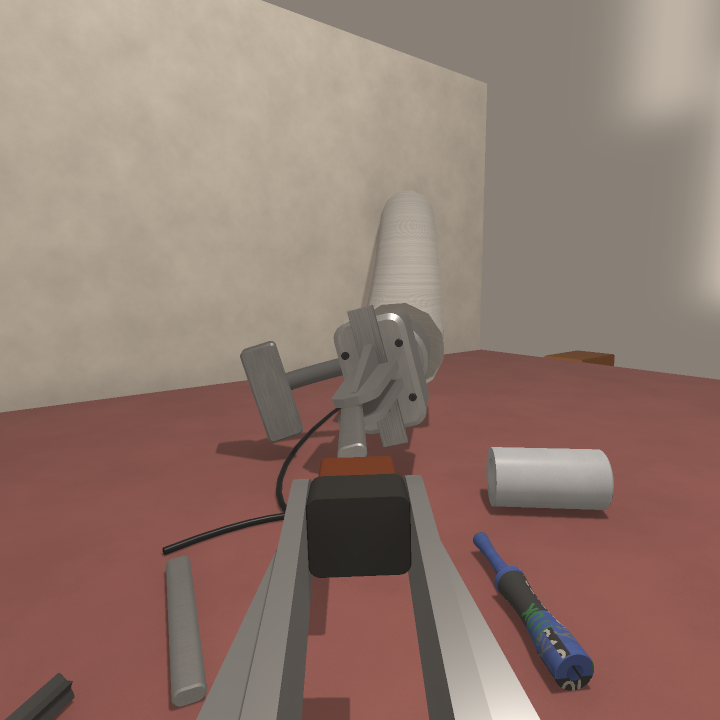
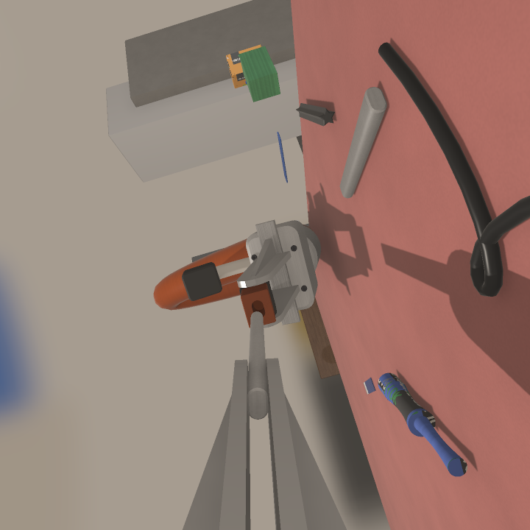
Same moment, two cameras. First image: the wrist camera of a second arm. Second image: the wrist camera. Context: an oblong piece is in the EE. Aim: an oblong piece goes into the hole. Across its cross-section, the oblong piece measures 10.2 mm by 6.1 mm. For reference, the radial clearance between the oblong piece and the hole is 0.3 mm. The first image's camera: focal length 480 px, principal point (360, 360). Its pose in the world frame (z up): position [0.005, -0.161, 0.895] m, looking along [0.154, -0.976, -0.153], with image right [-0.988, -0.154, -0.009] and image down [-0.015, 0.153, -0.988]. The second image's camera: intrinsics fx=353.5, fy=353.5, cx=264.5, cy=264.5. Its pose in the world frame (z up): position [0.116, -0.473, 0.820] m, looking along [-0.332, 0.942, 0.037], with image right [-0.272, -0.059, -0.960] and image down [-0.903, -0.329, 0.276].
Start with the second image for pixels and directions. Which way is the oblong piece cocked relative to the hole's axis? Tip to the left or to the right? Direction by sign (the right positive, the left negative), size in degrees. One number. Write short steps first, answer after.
Tip at (257, 320)
50 mm back along its center line: (257, 364)
If it were straight, that would be at (257, 364)
The difference has a component of 0.0 px to the right
At about 2.72 px/mm, that's 0.0 / 2.72 = 0.0 mm
Its back end leans asin(0.0 / 50) = 0° that way
=> 0
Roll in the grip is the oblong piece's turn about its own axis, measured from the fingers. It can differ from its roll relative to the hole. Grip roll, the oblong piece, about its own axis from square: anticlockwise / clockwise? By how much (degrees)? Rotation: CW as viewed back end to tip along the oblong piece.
0 degrees
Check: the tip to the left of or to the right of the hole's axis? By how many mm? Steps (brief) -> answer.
Tip at (257, 320), hole at (258, 309)
Gap along the axis ≈ 24.2 mm
Pushed straight in, it lands at (256, 307)
Its miss has a component of 1.5 px to the left
Scale that way ≈ 1.74 px/mm
Offset = 1.5 / 1.74 = 0.9 mm
=> left, 0.9 mm
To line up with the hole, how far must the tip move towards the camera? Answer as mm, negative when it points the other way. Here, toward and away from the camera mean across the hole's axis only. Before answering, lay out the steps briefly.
The second image: tip at (257, 320), hole at (258, 309)
The first image: tip at (352, 454), hole at (357, 483)
Let g be the gap along the axis, d the offset away from the second image's camera, and s the offset to the right in the second image
s ≈ -0.9 mm
In the second image it looks 5.8 mm out along the axis: 0.29 g + 0.96 d + 0.01 s = 5.8
In the first image it looks 9.7 mm out along the axis: 0.38 g + 0.23 d - 0.9 s = 9.7
Solving: g = 24.1 mm, d = -1.2 mm
=> -1.2
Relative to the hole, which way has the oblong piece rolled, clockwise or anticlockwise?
clockwise
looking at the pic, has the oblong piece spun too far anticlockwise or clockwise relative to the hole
clockwise
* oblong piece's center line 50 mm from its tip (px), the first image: (352, 416)
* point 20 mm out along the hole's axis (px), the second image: (258, 320)
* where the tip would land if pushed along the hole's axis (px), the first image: (352, 482)
